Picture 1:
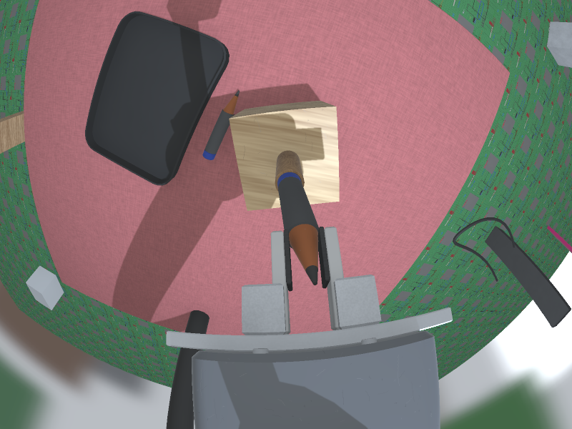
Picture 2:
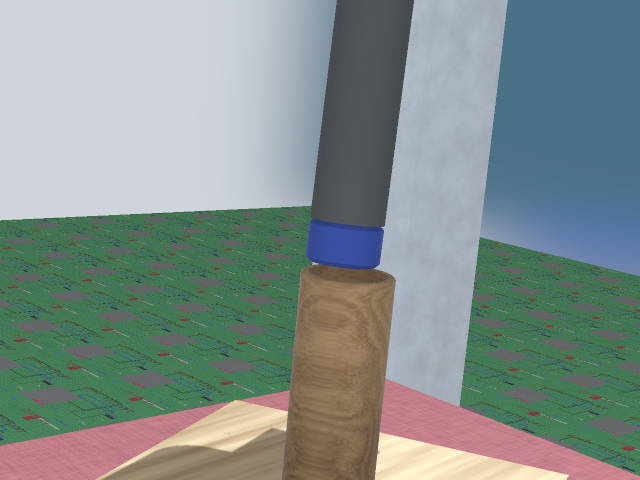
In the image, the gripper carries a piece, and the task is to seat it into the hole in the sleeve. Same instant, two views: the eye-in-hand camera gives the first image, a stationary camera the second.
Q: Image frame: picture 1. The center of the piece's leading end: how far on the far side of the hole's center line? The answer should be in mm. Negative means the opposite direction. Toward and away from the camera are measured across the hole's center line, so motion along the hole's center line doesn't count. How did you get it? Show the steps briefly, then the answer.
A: Picture 1: leading end at [289, 182], hole at [289, 183]
Picture 2: leading end at [342, 263], hole at [348, 273]
Let g be the gap along the axis, d the offset away from picture 1's camera, and s the offset to the right in picture 1
s ≈ -0.5 mm
In picture 1 it looks -0.6 mm out along the axis: 0.39 g + 0.92 d = -0.6
In picture 2 it looks 2.0 mm out along the axis: 0.98 g - 0.08 d + 0.19 s = 2.0
Solving: g = 2.0 mm, d = -1.5 mm
Answer: -1.5
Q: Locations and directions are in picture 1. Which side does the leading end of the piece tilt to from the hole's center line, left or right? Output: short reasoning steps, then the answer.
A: Leading end at [289, 182]
50 mm back along its center line: [299, 220]
If it were straight, that would be at [291, 221]
The difference has a component of 7.6 px right
At about 1.97 px/mm, that's 7.6 / 1.97 = 3.9 mm
Its back end leans asin(3.9 / 50) = 4° that way, so its leading end points left
Answer: Left
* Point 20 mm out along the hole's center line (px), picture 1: [290, 196]
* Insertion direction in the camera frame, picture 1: [-0.01, -0.51, 0.86]
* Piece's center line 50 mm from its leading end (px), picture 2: [371, 33]
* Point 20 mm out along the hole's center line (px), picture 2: [357, 183]
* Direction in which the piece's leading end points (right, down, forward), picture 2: [-0.12, 0.99, 0.10]
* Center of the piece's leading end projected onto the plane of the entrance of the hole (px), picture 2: [341, 272]
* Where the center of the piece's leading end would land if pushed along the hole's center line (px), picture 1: [288, 181]
